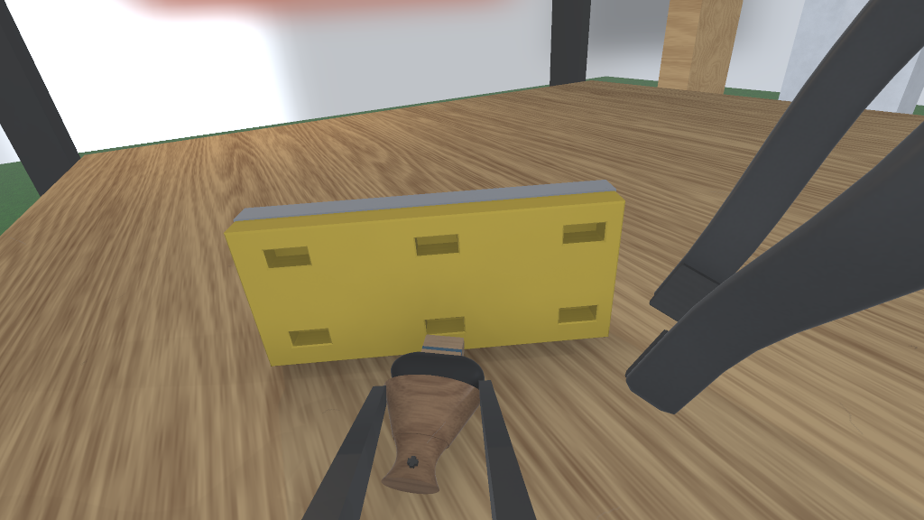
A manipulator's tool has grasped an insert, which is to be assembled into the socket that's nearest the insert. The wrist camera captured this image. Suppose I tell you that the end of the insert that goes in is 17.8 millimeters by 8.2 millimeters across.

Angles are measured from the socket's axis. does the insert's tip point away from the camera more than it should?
no

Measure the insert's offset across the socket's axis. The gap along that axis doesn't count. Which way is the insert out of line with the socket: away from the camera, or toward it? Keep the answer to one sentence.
It is out of line away from the camera.

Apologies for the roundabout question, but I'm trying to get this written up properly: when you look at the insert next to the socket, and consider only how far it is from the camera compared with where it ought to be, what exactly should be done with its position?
Move it closer to the camera

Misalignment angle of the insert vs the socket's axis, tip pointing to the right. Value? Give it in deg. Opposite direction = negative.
12

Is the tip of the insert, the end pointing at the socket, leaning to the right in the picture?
Yes

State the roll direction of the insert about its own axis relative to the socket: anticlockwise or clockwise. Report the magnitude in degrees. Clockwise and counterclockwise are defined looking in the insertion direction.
Clockwise, 2 degrees

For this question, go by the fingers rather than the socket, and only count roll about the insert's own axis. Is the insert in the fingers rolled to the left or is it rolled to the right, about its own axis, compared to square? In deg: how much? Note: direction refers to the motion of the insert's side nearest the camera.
0 degrees
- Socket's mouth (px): [445, 326]
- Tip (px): [445, 341]
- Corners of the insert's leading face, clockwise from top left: [427, 334], [463, 337], [463, 349], [428, 346]
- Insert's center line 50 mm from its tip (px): [421, 440]
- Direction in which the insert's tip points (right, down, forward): [0.15, -0.59, 0.80]
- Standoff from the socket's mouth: 7.6 mm
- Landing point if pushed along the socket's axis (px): [445, 331]
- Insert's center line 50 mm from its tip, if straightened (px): [449, 429]
